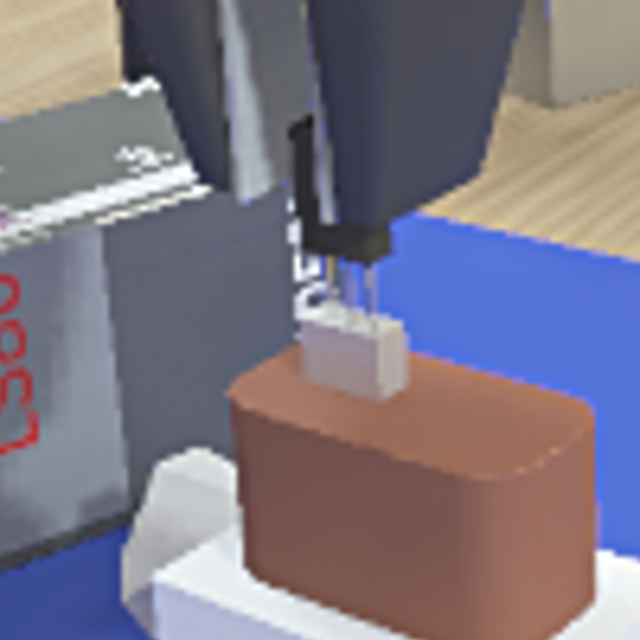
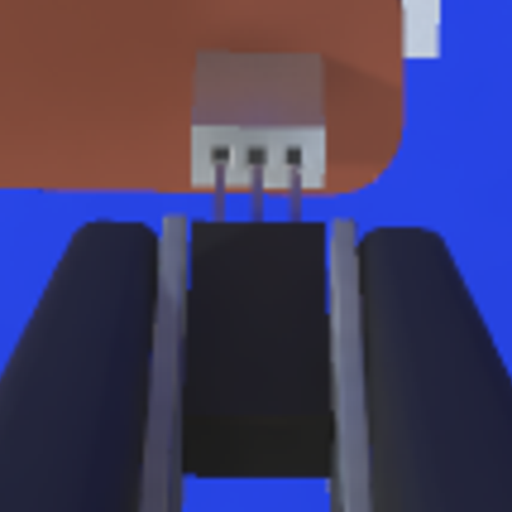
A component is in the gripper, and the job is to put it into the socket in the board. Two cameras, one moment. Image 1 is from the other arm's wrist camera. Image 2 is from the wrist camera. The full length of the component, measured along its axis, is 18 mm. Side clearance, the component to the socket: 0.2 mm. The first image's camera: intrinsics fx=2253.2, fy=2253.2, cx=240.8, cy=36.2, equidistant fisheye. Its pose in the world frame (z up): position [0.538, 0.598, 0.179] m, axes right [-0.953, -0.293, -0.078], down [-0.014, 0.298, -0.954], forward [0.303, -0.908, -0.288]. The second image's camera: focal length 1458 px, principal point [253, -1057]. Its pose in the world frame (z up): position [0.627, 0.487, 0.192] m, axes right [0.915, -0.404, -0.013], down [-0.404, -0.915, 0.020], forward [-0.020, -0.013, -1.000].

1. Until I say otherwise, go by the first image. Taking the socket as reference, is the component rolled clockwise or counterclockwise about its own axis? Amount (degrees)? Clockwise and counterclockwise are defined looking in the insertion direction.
0°
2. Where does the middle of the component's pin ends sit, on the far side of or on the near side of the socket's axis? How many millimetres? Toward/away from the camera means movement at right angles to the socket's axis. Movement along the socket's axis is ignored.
near side, 0.1 mm
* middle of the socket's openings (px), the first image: [351, 319]
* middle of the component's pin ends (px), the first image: [350, 309]
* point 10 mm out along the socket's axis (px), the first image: [345, 222]
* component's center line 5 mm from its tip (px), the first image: [346, 260]
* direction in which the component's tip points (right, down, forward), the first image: [0.09, 0.96, 0.28]
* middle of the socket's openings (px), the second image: [257, 157]
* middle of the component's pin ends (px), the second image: [257, 169]
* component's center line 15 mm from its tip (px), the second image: [257, 389]
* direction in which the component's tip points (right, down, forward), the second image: [0.00, -0.02, 1.00]
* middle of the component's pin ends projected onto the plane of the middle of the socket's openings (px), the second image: [257, 155]
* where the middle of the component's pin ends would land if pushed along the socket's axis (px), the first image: [350, 320]
